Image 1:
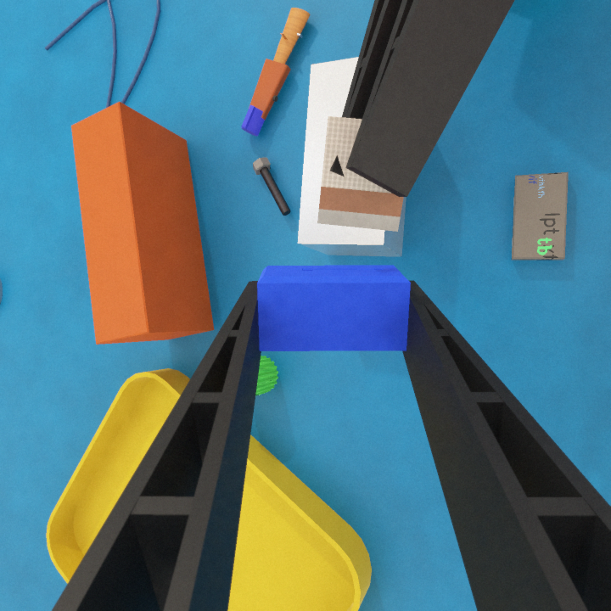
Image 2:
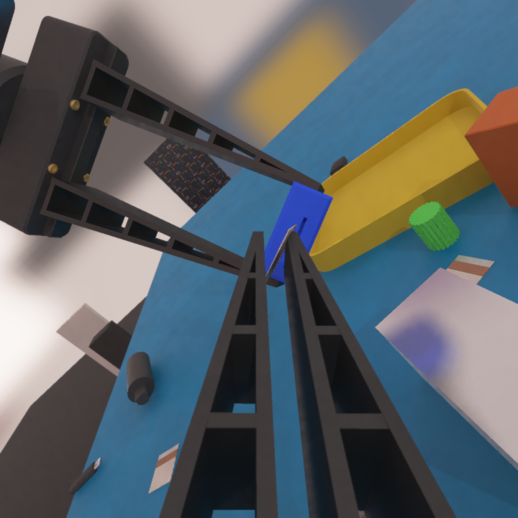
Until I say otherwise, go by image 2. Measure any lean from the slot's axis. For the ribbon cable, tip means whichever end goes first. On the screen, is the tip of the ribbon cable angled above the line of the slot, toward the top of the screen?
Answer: Yes

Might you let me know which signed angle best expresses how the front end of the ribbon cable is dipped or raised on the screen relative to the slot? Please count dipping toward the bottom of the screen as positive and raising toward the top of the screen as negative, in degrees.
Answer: -2.4°

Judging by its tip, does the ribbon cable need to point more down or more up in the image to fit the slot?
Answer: down

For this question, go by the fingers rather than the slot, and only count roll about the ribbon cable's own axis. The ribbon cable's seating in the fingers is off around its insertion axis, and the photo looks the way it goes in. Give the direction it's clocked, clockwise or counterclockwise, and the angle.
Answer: clockwise, 25.2°

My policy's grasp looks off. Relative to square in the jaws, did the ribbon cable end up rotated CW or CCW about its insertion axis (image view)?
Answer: CW

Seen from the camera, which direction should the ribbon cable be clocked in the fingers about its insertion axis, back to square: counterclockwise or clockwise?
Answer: counterclockwise

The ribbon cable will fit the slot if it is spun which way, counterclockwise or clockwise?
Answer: counterclockwise

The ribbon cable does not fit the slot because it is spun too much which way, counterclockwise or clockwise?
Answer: clockwise

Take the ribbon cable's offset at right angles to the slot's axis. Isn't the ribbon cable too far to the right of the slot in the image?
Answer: No

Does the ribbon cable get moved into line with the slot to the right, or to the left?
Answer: right

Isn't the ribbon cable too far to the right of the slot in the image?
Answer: No

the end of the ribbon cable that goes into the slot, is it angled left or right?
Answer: right

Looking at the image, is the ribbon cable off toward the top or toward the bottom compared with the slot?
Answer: It's off toward the bottom of the image.

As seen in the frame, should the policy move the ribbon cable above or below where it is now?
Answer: Above

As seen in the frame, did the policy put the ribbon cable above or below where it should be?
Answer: Below
